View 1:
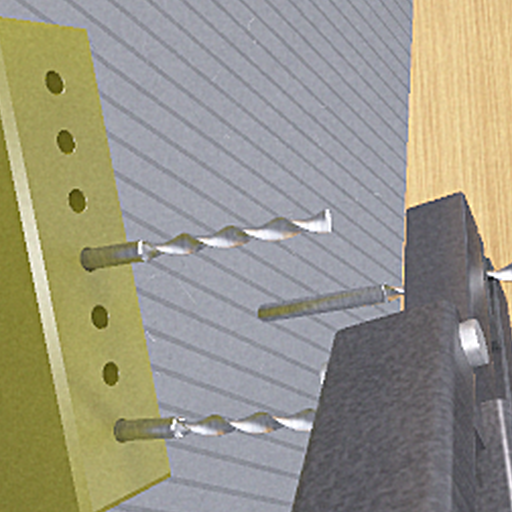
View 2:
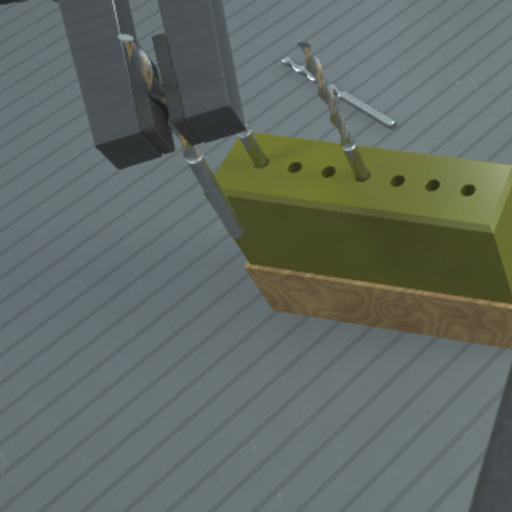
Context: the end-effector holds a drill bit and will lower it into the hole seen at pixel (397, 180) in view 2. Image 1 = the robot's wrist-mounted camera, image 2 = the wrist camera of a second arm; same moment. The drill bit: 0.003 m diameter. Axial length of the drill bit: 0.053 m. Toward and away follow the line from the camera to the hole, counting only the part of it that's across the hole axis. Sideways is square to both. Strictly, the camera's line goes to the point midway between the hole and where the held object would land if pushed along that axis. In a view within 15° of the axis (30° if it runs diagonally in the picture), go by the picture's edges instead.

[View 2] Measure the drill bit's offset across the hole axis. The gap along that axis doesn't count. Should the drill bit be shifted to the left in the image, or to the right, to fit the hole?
It should be shifted to the right.
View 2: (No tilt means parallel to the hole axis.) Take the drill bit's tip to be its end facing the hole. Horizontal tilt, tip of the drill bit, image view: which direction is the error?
Left
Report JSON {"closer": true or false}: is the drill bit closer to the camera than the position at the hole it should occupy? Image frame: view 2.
{"closer": true}
